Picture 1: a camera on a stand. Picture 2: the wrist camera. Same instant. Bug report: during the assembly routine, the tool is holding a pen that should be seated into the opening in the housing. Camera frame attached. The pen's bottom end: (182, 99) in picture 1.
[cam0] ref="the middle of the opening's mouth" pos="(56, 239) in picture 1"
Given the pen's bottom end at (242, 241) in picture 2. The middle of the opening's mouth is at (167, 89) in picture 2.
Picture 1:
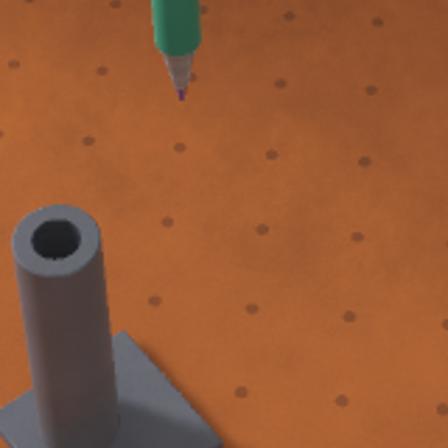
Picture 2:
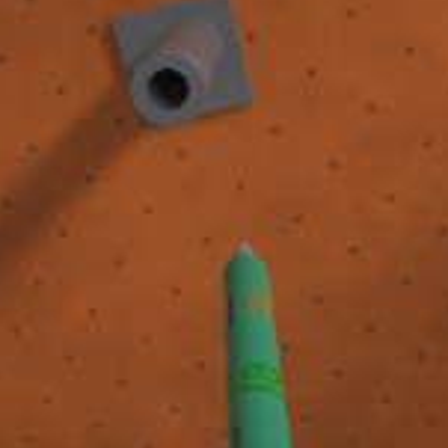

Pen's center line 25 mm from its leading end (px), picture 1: (176, 16)
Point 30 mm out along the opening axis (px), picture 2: (150, 120)
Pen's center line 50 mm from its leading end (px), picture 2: (250, 347)
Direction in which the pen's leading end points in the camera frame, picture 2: [-0.09, -0.50, 0.86]
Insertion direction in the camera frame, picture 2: [-0.04, -0.49, 0.87]
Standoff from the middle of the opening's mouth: 7 mm
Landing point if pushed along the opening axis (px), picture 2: (243, 230)
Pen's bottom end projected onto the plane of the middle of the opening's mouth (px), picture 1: (183, 120)
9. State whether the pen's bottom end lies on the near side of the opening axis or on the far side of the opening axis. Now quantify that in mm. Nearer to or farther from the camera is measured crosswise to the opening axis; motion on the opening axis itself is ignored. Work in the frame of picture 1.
Far side, 28 mm
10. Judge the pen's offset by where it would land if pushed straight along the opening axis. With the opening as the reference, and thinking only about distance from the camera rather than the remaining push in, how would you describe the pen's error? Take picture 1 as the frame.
Further from the camera than the target
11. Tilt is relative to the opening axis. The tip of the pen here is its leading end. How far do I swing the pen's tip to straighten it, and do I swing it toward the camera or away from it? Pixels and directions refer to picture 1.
3°, away from the camera
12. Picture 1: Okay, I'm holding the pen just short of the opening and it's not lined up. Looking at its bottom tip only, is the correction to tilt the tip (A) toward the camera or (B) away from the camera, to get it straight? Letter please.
B
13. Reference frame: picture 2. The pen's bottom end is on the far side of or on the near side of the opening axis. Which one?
Far side
